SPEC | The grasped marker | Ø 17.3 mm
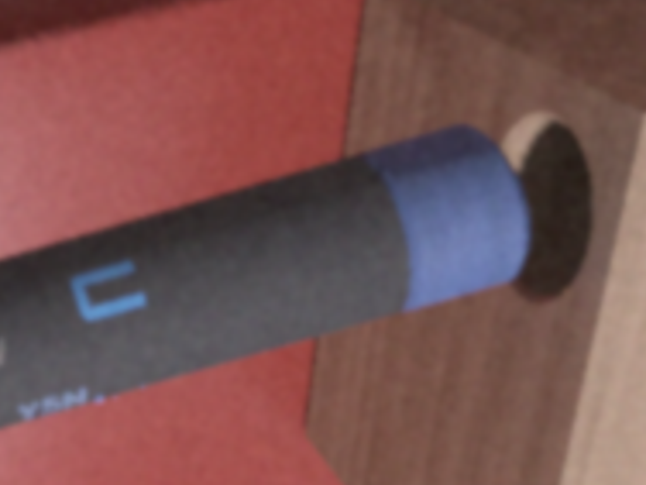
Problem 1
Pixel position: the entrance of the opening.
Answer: (538, 208)

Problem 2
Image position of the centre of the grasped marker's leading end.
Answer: (487, 200)

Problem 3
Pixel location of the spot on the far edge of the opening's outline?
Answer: (492, 210)

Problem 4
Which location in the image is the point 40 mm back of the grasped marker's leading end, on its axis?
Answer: (121, 308)

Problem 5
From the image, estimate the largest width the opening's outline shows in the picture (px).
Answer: 178 px

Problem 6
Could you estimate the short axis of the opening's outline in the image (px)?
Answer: 96 px

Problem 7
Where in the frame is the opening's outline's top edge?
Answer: (537, 119)

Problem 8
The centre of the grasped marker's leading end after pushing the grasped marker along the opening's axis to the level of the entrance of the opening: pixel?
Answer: (540, 198)

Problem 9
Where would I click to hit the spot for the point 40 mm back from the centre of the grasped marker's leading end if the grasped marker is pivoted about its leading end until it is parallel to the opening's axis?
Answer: (110, 219)

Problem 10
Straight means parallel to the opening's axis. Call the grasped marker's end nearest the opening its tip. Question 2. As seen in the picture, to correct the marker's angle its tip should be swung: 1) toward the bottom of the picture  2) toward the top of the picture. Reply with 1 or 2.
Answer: 1

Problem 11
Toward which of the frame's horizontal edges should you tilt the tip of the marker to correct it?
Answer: Toward the bottom edge

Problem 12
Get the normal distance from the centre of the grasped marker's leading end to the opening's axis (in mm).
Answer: 1 mm
